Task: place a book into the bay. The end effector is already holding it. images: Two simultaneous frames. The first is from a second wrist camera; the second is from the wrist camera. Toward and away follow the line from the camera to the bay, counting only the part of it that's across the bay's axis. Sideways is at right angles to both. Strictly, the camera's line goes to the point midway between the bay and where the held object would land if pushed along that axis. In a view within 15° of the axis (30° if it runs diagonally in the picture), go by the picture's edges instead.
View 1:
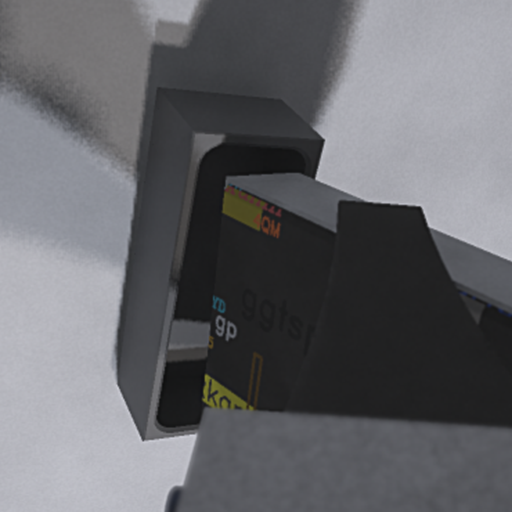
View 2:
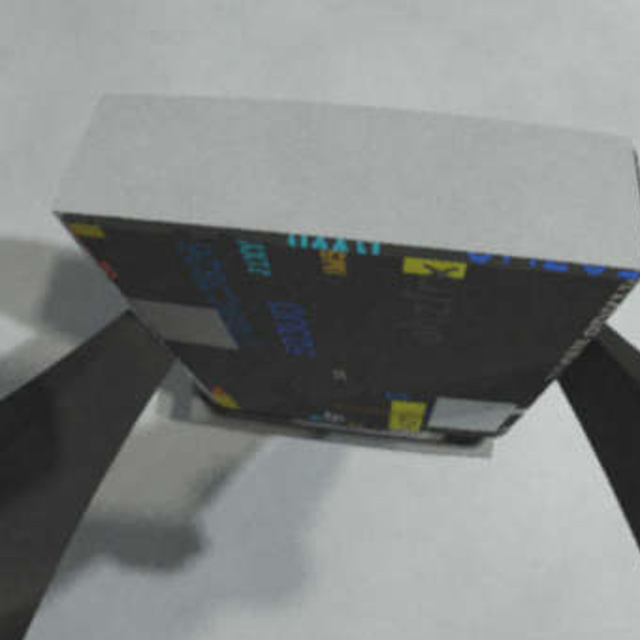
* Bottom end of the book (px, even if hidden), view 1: [244, 331]
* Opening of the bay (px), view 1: [227, 302]
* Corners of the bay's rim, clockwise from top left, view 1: [204, 145], [311, 151], [245, 420], [155, 432]
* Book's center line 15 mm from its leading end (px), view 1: [285, 358]
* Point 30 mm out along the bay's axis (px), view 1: [278, 377]
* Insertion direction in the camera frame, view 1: [-0.46, -0.58, 0.67]
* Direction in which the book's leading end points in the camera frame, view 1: [-0.70, -0.40, 0.59]
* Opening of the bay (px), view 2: [349, 387]
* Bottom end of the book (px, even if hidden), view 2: [363, 384]
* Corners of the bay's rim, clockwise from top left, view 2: [213, 319], [493, 359], [483, 448], [199, 412]
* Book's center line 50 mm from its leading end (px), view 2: [358, 306]
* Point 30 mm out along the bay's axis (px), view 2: [362, 386]
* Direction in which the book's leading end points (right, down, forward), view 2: [0.00, 0.47, 0.88]
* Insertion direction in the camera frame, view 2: [-0.14, 0.21, 0.97]
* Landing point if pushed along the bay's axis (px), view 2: [359, 384]
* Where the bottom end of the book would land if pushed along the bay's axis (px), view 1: [230, 311]

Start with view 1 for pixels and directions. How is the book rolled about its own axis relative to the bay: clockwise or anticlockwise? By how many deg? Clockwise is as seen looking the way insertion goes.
Clockwise, 1°

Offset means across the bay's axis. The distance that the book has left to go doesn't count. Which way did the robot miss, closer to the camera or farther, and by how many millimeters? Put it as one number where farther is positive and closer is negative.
+2.7 mm

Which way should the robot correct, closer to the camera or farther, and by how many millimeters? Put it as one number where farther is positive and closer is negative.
-2.7 mm

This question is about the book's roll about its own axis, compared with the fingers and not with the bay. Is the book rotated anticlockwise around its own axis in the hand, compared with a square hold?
No

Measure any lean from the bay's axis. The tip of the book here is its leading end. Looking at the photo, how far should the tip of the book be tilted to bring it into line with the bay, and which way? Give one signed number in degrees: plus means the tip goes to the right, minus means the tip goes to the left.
17°

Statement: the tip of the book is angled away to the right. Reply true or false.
false

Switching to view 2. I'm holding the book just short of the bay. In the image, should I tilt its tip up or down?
Up

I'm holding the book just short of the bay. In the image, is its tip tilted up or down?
Down

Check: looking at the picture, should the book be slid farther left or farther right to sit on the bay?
Farther left

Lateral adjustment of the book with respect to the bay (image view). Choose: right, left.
Left
